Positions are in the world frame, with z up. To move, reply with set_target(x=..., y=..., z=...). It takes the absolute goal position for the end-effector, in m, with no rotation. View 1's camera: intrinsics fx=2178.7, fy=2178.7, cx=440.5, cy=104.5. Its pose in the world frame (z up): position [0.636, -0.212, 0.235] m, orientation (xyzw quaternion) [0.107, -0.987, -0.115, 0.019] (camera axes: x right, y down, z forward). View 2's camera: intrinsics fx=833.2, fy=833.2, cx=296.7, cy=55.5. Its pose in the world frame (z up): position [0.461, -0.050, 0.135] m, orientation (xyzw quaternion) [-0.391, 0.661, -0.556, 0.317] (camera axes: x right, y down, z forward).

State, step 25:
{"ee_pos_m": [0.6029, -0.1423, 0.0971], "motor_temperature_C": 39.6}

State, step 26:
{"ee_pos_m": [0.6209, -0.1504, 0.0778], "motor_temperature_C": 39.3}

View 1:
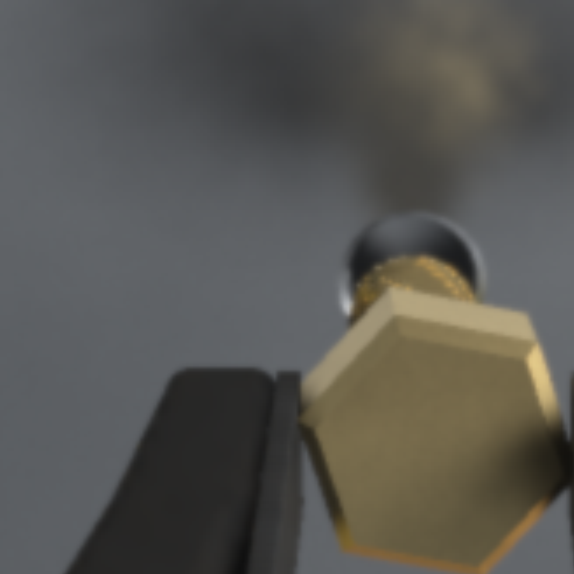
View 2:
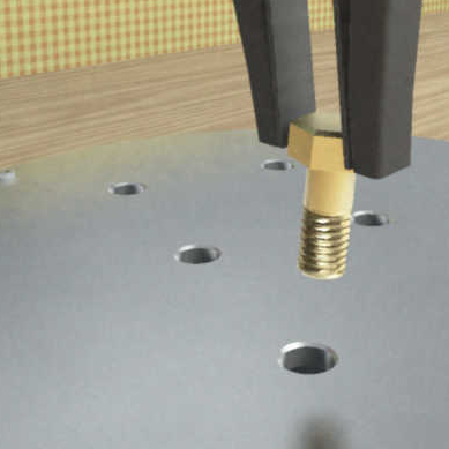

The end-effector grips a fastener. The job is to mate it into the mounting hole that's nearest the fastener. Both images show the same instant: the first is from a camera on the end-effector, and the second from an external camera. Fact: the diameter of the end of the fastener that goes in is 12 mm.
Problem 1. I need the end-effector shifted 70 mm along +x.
set_target(x=0.6909, y=-0.1504, z=0.0778)
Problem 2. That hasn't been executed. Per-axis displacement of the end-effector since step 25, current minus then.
[0.0180, -0.0081, -0.0193]
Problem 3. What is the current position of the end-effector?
[0.6209, -0.1504, 0.0778]
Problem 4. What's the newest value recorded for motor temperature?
39.3 C
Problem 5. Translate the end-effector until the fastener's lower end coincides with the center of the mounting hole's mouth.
set_target(x=0.6201, y=-0.1467, z=0.0559)
